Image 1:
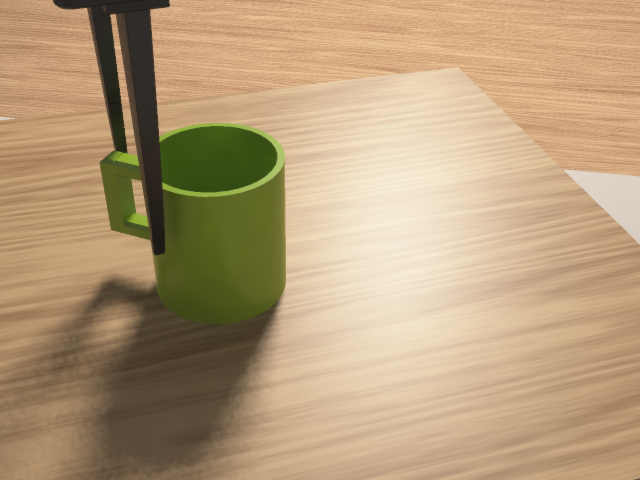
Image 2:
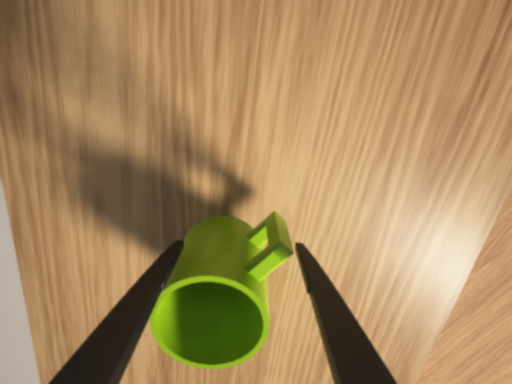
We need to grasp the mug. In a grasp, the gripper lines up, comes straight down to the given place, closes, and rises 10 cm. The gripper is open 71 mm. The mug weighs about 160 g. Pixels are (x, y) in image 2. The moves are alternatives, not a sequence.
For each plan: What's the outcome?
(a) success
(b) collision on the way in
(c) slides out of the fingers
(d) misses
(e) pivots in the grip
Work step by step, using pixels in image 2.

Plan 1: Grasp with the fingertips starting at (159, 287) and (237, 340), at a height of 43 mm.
Way in: clear.
The fingers overlap it by 33 mm from their tips.
They meet a corner or a slope.
That's too steep for friction to hold.
Answer: c

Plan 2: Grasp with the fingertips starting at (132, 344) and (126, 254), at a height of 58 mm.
Way in: clear.
Between the pads: nothing. They close 17 mm to the side of it.
Answer: d

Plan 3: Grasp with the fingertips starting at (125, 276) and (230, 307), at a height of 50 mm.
Way in: clear.
The fingers overlap it by 25 mm from their tips.
Width at the pads: 5 mm
Once gripped, the pads press on it head-on.
Weight: about 160 g
Center of mass: (224, 272), 37 mm horizontally from the middle of where it's gripped
The pads can hold that.
Answer: a

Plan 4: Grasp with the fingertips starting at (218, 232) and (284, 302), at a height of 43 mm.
Way in: clear.
The fingers overlap it by 33 mm from their tips.
Width at the pads: 38 mm
Once gripped, the pads press on it head-on.
Weight: about 160 g
Center of mass: (224, 272), 23 mm horizontally from the middle of where it's gripped
The pads can hold that.
Answer: a

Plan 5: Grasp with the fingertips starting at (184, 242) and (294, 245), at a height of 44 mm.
Way in: clear.
The fingers overlap it by 32 mm from their tips.
Width at the pads: 52 mm
Once gripped, the pads press on it about 20° from head-on.
Weight: about 160 g
Center of mass: (224, 272), 31 mm horizontally from the middle of where it's gripped
That's more twist than the pads can resist.
Answer: e

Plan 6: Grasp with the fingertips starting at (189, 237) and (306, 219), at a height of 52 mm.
Way in: clear.
Between the pads: nothing. They close 3 mm to the side of it.
Answer: d
